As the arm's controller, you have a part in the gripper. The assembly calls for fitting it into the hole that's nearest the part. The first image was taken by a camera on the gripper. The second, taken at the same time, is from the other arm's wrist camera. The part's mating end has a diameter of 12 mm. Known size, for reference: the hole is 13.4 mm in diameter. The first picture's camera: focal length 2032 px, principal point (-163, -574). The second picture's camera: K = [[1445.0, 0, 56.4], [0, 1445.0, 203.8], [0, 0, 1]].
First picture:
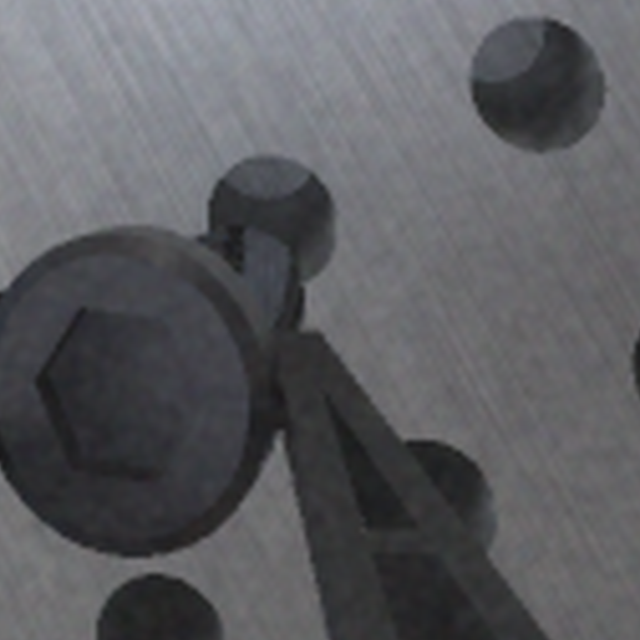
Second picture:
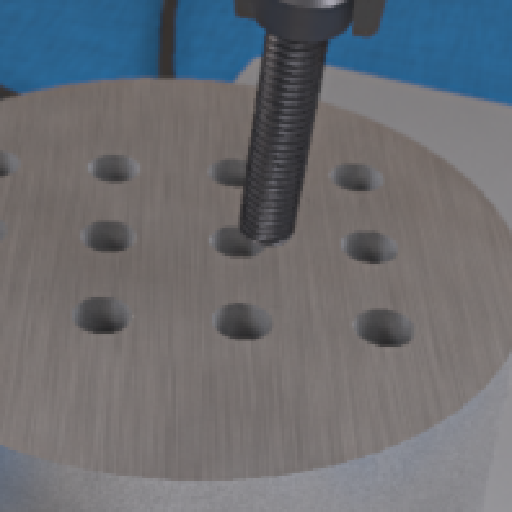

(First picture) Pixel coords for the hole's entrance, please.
(272, 222)
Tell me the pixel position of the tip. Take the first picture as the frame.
(241, 293)
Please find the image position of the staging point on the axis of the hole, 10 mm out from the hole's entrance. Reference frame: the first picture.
(275, 247)
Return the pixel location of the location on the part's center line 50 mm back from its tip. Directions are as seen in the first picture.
(156, 362)
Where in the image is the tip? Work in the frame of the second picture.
(266, 228)
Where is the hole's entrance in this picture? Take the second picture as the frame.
(242, 321)
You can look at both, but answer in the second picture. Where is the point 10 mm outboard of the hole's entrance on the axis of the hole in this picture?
(245, 284)
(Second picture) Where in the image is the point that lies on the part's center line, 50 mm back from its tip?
(296, 38)
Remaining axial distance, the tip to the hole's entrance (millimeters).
25.8 mm
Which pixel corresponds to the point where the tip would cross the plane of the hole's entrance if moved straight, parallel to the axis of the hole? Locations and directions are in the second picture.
(257, 326)
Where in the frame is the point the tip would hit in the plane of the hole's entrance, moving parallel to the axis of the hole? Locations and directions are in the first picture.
(238, 222)
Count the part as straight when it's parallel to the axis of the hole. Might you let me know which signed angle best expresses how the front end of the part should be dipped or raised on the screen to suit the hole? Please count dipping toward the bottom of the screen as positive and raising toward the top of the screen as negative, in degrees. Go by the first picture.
-10°
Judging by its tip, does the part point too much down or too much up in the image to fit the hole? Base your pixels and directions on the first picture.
down
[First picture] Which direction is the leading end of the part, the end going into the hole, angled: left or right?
right
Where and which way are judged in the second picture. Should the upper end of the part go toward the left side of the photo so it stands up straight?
Yes
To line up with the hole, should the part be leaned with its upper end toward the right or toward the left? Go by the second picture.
Its upper end should be leaned toward the left.
